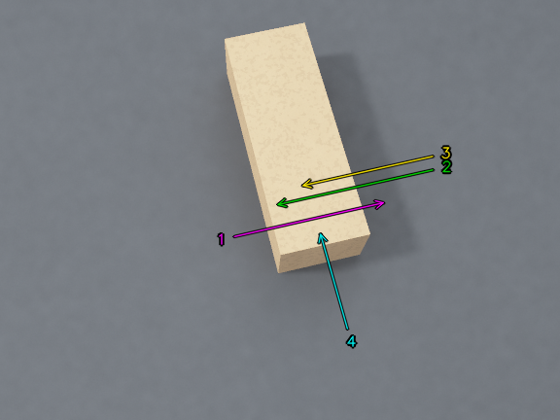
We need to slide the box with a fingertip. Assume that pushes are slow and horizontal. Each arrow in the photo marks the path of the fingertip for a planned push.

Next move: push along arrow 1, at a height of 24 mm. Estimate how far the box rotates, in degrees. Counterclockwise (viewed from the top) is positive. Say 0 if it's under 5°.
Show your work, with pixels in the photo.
The push goes from [234, 236] to [383, 202].
In the photo, it goes mostly right.
The center of mass is at [291, 145]. Projected to the push's height, it's at [292, 138].
The push's line passes below the center of mass.
Pushing right, below the center of mass, turns it counterclockwise.
Answer: 49
